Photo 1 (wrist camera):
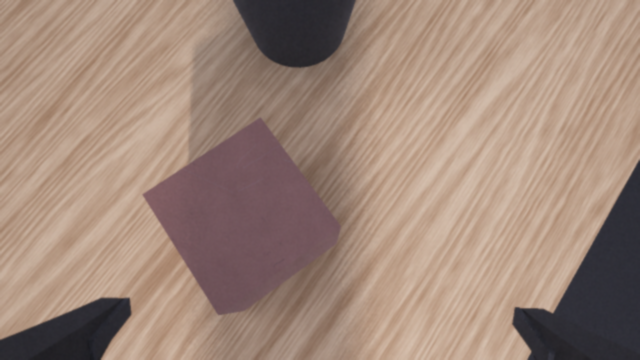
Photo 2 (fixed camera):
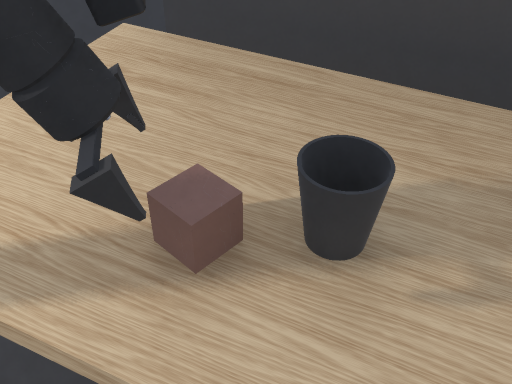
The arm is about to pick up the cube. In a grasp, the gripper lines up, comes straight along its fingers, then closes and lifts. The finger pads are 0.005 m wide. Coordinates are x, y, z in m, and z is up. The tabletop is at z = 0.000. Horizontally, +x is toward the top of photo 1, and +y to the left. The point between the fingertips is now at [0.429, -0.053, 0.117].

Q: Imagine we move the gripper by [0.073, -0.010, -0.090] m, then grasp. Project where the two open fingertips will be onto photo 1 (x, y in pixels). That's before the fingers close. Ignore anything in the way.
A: [241, 153] and [440, 157]

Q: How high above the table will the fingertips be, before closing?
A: 0.027 m

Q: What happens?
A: A finger hits the cube on the way in.

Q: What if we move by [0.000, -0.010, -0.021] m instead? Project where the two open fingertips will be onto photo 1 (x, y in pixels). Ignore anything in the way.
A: [191, 304] and [516, 312]
